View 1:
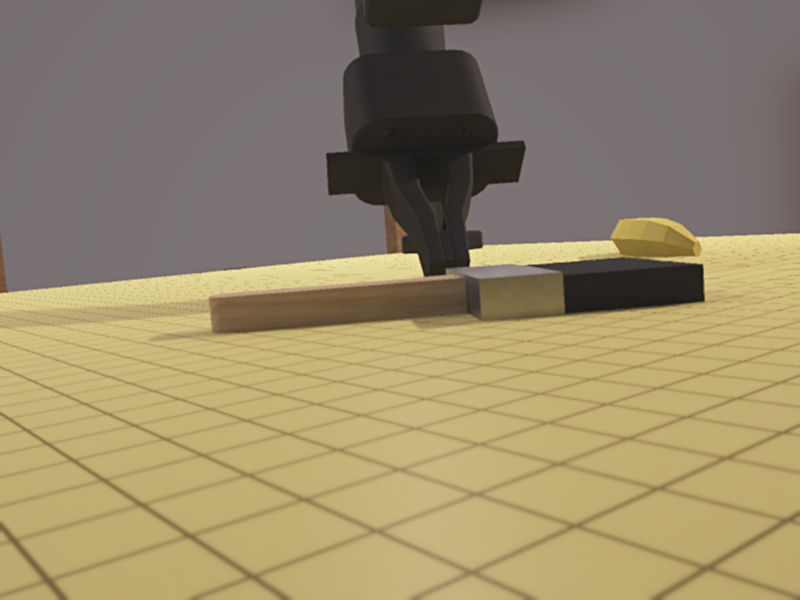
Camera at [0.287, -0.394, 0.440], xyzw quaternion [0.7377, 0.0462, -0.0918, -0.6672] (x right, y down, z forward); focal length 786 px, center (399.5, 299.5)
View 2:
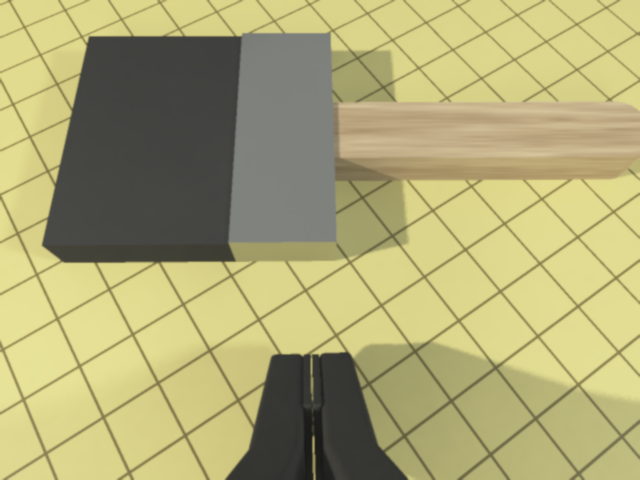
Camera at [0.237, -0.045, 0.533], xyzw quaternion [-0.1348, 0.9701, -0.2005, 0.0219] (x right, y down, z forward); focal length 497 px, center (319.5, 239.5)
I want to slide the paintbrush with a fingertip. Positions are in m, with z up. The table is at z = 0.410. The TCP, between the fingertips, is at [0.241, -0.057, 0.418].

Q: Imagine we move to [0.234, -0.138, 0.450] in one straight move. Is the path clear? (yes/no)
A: yes

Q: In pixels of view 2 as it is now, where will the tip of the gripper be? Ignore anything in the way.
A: [441, 23]

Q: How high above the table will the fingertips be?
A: 0.040 m

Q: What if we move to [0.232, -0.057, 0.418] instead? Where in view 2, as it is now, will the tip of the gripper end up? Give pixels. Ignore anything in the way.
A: [350, 402]
